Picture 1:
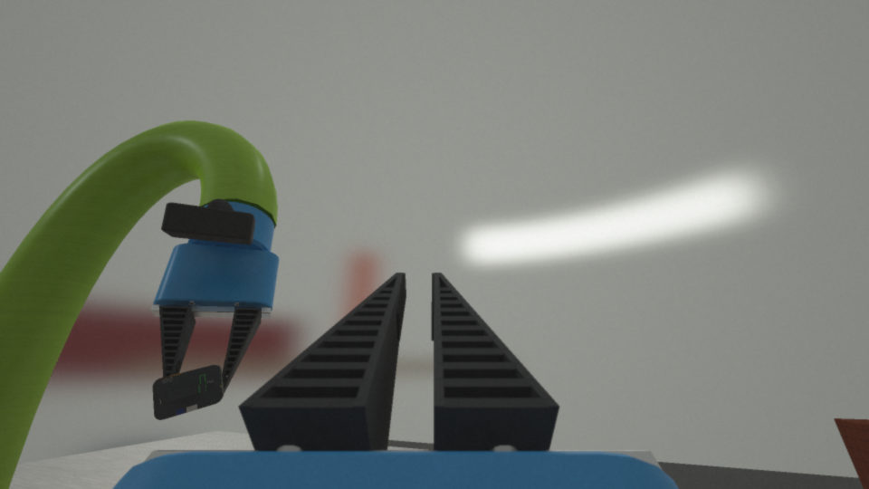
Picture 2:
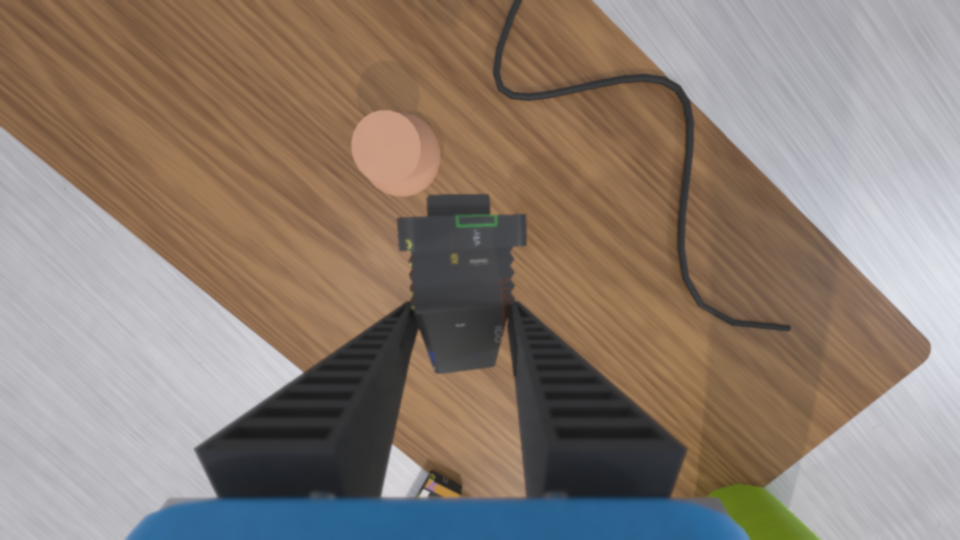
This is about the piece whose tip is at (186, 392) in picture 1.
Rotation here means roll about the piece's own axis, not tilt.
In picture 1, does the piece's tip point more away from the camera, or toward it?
Toward
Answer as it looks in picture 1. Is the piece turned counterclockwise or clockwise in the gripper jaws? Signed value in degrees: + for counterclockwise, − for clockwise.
14
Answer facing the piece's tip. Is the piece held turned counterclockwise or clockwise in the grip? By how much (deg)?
Counterclockwise, 14°
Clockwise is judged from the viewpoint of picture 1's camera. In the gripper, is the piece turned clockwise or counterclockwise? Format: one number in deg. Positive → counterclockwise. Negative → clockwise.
14
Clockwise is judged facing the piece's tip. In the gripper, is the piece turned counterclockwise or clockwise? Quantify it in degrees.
Counterclockwise, 14°
